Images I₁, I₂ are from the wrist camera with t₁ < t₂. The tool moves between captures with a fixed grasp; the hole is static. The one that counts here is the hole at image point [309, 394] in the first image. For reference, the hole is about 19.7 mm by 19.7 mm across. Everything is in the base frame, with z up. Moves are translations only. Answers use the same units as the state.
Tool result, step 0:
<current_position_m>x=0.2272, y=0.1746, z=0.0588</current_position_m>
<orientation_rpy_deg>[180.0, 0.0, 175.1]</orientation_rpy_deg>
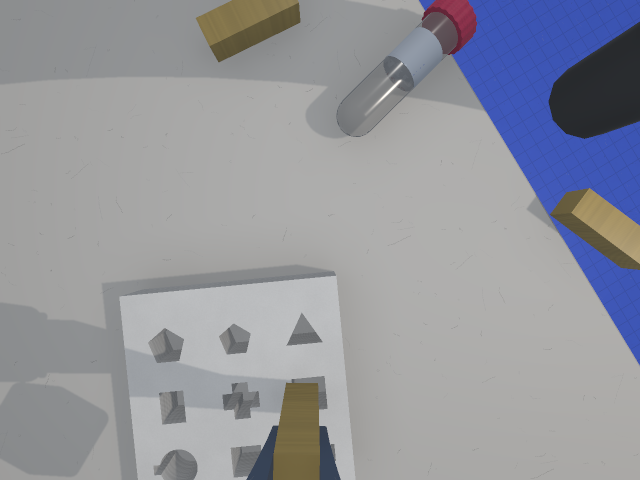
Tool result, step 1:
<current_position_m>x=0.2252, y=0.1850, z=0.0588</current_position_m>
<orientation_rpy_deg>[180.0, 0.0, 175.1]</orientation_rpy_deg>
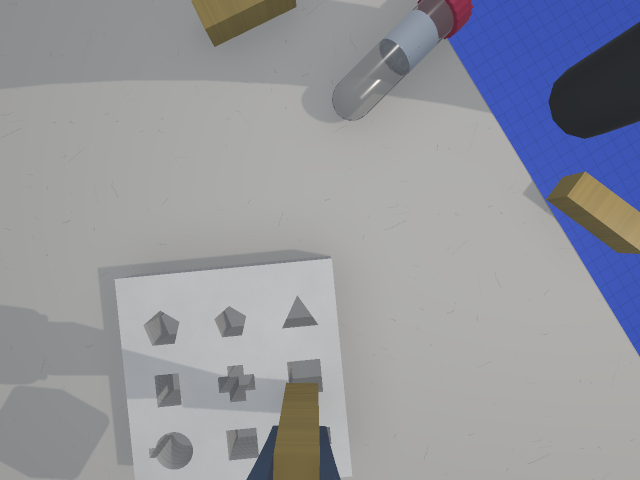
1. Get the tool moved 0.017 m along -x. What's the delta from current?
x=-0.0170, y=0.0000, z=0.0000

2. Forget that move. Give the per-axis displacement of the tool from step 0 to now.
x=-0.0020, y=0.0104, z=0.0000

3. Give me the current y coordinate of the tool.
0.1850 m
